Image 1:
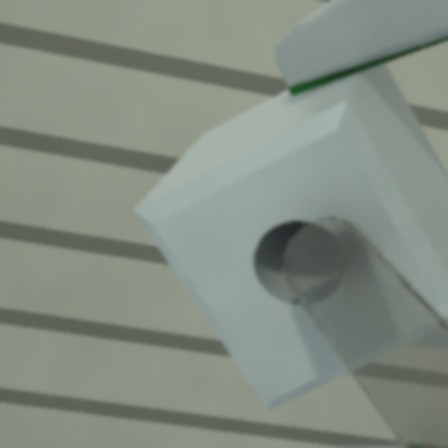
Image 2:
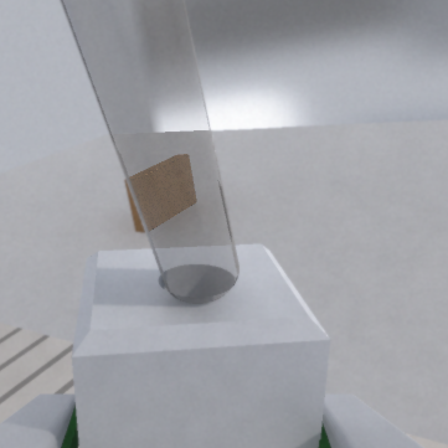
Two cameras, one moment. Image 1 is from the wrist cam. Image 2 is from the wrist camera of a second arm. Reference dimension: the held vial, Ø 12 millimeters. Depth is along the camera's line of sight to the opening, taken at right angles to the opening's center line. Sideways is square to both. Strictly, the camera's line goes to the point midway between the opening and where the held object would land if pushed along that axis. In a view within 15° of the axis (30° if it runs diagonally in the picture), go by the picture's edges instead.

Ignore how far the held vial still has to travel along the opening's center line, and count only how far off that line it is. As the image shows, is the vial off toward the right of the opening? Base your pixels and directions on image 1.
Yes
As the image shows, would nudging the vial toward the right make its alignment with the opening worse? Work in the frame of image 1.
Yes
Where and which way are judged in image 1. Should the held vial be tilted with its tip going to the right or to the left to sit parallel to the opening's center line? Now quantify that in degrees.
right, 25.9 degrees
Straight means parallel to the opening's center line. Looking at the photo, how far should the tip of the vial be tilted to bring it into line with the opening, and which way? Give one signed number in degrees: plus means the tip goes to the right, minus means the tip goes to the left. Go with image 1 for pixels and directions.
25.9°
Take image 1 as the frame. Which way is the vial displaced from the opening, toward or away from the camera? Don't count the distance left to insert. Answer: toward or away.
toward
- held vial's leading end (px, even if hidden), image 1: [322, 255]
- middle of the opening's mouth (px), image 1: [299, 263]
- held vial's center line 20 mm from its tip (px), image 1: [377, 322]
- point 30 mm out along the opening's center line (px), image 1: [252, 376]
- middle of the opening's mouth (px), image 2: [196, 279]
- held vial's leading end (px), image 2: [202, 276]
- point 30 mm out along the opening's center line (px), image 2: [197, 93]
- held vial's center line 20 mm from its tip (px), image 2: [174, 179]
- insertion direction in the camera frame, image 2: [0.00, 0.94, 0.34]
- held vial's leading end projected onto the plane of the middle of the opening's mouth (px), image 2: [202, 291]
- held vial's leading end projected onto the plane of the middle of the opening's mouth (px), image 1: [325, 248]
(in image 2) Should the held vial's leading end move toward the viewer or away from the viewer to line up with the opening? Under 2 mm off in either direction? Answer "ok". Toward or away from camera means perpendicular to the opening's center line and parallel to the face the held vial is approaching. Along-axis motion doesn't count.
away
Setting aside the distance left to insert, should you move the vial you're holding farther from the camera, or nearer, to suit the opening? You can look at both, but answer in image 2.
Farther
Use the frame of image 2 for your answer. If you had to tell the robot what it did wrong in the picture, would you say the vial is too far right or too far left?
I'd say it's too far right.
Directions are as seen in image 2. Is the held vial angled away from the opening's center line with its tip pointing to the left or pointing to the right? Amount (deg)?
right, 10.9 degrees
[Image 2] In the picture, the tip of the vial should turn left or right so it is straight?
left
